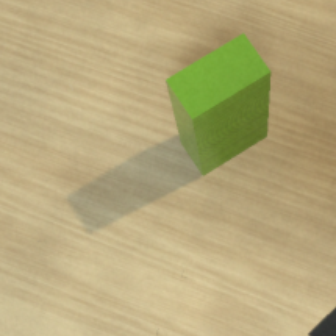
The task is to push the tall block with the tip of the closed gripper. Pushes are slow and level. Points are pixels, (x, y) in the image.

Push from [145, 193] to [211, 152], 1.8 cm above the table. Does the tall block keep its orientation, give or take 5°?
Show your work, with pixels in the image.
In the image, it goes mostly right.
The center of mass is at [221, 111]. Projected to the push's height, it's at [223, 130].
The push's line passes below the center of mass.
Pushing right, below the center of mass, turns it counterclockwise.
Answer: No.
